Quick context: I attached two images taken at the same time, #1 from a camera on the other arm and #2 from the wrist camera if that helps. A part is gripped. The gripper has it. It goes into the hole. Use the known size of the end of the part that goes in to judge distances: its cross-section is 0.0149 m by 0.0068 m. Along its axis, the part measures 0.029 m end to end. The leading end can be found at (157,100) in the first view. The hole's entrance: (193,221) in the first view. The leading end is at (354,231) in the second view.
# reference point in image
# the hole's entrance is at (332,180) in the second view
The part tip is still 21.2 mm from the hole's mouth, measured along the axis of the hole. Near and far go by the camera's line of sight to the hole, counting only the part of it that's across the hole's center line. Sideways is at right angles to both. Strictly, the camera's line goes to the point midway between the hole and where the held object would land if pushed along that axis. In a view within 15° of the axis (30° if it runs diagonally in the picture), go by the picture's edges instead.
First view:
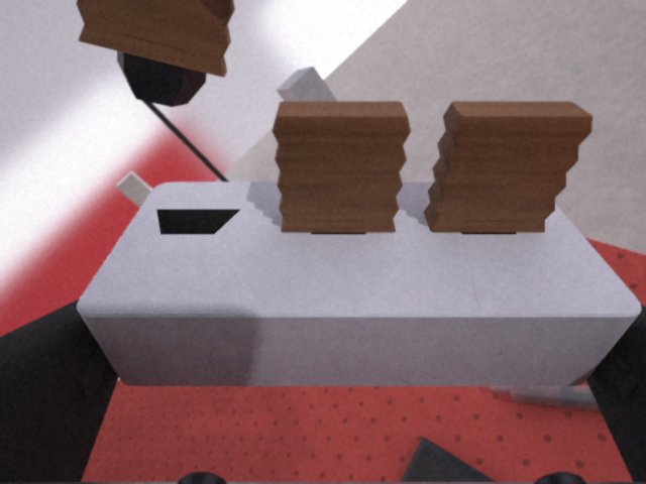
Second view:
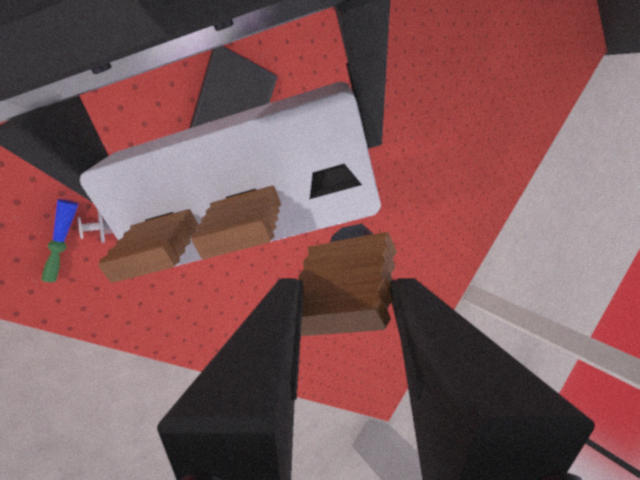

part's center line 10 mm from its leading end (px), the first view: (159,38)
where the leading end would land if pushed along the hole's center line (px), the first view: (184,201)
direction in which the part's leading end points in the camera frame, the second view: [0.21, -0.67, 0.71]
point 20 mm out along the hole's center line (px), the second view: (334,209)
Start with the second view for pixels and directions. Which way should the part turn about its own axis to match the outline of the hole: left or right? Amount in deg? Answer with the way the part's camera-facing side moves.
right, 7°
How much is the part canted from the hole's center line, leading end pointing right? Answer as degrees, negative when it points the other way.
13
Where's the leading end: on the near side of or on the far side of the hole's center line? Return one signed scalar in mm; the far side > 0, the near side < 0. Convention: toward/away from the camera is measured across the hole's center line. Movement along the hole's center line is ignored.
6
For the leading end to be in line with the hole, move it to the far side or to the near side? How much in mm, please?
near side, 6 mm
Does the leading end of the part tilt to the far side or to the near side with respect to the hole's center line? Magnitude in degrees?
near side, 11°
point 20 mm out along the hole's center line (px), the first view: (167,122)
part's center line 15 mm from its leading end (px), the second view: (345,273)
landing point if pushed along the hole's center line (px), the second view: (349,197)
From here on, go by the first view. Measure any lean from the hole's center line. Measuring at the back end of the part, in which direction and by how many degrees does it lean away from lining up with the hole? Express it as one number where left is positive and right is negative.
-17°
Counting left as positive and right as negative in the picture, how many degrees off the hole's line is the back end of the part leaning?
-17°
